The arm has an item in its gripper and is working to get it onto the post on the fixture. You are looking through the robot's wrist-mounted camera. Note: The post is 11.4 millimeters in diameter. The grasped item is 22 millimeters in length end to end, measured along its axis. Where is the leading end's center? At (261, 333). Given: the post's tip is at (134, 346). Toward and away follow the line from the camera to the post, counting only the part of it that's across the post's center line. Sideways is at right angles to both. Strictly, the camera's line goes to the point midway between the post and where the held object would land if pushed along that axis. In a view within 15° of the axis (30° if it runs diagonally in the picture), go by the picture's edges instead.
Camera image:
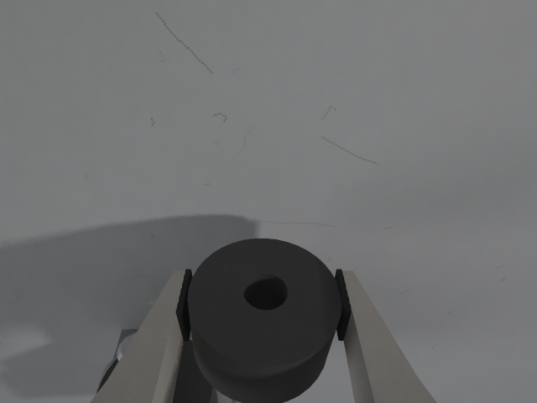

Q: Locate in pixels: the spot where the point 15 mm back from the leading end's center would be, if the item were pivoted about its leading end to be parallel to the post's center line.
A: (261, 307)
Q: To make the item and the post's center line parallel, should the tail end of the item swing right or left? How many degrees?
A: 4.1° left
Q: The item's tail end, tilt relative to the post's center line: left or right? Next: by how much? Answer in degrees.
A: 4.1° right
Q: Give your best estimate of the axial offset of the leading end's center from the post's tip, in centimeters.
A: 0.18
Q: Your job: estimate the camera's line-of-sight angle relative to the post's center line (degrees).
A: 32.5
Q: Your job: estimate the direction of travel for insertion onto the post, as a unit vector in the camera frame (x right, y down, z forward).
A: [-0.01, 0.76, 0.65]
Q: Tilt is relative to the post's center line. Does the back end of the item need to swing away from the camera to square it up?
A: No
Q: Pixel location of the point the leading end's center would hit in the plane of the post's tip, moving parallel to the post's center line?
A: (261, 336)
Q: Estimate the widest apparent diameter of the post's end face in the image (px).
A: 30
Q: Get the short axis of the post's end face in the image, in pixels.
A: 22
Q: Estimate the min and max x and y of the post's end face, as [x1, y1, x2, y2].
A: [120, 333, 148, 359]
